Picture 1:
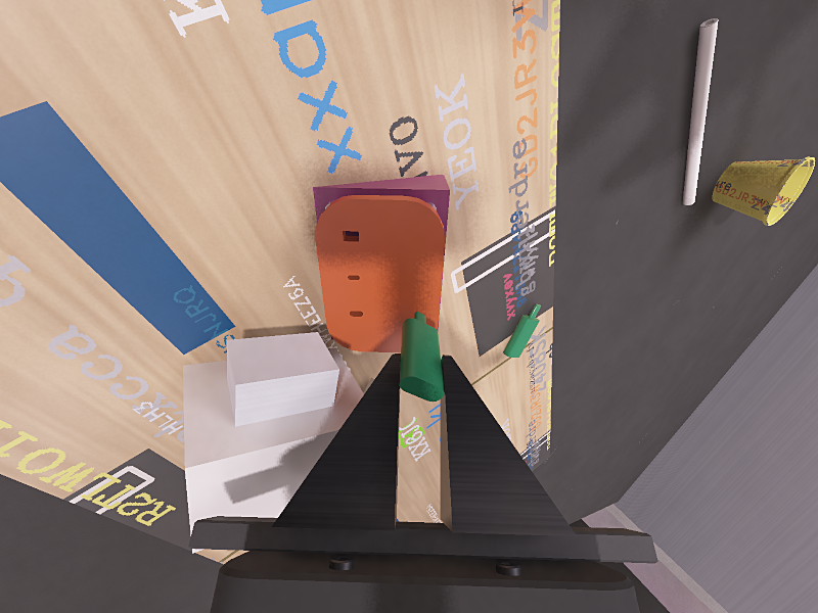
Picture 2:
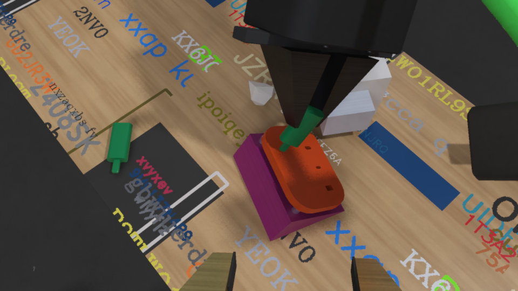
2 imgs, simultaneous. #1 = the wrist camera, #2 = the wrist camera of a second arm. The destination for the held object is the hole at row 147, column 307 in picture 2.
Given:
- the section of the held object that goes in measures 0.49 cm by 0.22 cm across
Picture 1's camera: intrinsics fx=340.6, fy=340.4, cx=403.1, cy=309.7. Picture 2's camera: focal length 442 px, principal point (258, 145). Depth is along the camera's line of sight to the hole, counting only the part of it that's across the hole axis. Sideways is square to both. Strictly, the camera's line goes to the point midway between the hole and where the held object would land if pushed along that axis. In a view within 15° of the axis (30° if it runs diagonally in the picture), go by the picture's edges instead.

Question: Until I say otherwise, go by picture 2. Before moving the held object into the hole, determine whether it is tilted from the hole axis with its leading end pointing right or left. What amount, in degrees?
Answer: Right, 2.1°
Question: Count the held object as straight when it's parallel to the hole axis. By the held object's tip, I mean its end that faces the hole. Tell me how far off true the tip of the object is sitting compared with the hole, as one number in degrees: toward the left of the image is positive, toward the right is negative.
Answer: -2.1°
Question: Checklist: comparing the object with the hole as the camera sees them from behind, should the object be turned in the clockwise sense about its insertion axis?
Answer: No
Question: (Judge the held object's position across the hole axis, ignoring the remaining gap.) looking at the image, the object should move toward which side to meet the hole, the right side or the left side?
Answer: the right side
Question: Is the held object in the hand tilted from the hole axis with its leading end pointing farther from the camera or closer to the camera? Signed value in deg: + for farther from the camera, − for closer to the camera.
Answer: -1.2
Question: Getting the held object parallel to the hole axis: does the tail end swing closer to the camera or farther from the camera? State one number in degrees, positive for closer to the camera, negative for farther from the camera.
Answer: 1.2
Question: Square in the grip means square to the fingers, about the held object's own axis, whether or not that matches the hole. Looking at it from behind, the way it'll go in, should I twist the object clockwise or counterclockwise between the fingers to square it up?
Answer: counterclockwise
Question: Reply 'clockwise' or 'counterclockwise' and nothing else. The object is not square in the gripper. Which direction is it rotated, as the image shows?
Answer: clockwise
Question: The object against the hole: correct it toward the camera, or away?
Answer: away
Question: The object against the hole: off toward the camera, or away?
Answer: toward the camera
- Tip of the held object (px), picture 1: (419, 314)
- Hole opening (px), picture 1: (356, 313)
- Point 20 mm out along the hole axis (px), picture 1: (348, 345)
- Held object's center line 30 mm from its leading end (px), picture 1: (421, 371)
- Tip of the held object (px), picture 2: (281, 150)
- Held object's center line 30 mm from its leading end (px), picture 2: (306, 119)
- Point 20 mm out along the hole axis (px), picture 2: (325, 129)
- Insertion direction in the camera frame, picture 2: [-0.47, 0.58, 0.67]
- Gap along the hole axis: 1.6 mm
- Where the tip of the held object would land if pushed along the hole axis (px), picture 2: (280, 151)
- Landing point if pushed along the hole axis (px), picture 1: (419, 312)
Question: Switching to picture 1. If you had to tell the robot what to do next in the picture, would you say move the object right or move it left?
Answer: I'd say move it left.
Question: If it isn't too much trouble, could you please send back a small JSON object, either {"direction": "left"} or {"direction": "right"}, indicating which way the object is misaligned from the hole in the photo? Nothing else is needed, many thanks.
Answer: {"direction": "right"}
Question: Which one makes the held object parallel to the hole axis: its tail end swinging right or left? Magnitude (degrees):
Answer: Left, 0.3°
